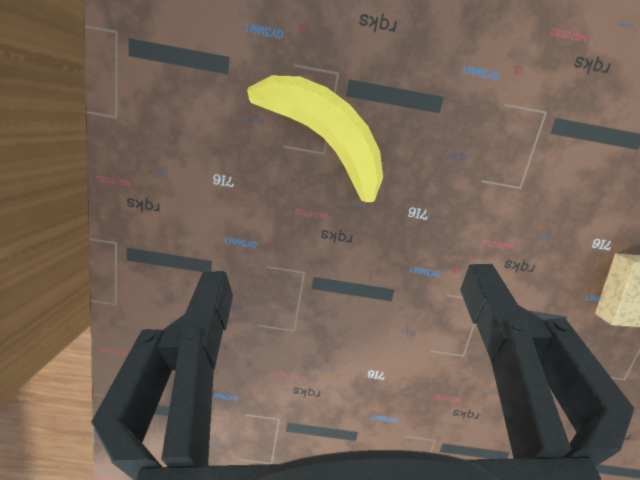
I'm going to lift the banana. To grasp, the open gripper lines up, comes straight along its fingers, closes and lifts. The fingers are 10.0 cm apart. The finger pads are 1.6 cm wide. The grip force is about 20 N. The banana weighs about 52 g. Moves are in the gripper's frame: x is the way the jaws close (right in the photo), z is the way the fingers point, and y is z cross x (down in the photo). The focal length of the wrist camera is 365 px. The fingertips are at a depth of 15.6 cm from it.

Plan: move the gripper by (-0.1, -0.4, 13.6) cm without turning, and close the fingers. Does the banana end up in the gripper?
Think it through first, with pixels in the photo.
Open fingertips: (259, 129) and (403, 125)
Their height above the table: 2.6 cm
Way in: clear.
The fingers overlap it by 0.3 cm from their tips.
They meet a corner or a slope.
That's too steep for friction to hold.
Answer: No.

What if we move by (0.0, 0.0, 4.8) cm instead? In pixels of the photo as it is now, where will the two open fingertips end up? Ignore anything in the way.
(245, 213) and (436, 207)

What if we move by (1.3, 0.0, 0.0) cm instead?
(260, 282) and (495, 276)
